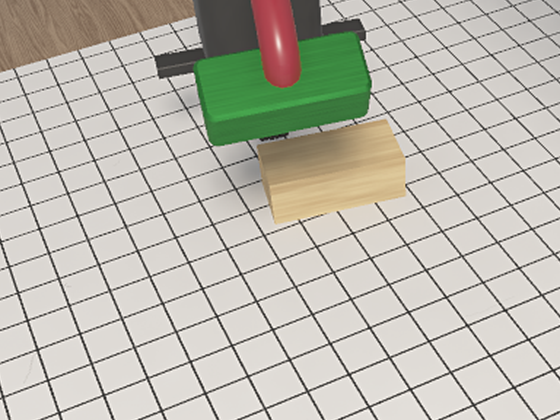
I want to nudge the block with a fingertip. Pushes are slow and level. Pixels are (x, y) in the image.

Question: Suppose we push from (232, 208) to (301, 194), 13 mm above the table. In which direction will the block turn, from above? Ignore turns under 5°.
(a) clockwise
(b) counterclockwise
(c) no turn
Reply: b
